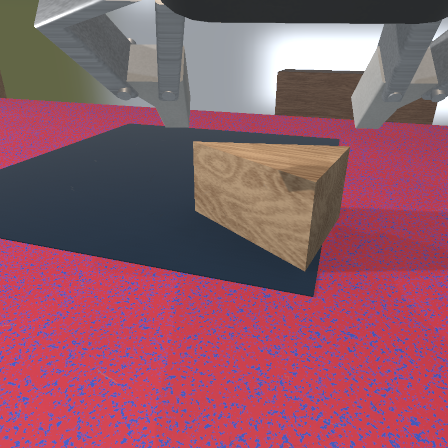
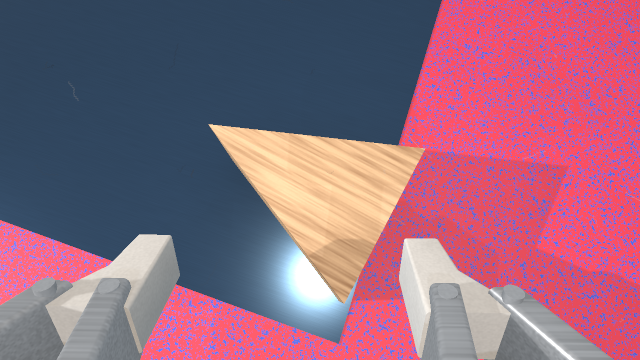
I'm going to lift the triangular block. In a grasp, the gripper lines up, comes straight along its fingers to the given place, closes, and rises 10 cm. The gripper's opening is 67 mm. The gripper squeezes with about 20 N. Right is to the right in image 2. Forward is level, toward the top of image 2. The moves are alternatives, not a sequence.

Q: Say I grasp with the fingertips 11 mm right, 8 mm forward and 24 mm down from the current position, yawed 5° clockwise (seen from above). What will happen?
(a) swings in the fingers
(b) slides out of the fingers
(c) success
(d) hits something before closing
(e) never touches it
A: b

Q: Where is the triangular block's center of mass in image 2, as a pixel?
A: (324, 200)

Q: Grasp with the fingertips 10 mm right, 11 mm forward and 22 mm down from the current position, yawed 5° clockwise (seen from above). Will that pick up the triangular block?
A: No

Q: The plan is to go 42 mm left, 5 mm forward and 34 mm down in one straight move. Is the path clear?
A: No.

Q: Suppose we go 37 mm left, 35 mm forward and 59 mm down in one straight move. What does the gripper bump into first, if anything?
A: The triangular block

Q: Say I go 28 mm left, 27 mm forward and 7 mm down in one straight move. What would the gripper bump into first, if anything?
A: Nothing

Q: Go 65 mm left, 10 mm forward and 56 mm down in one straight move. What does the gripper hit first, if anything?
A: The triangular block
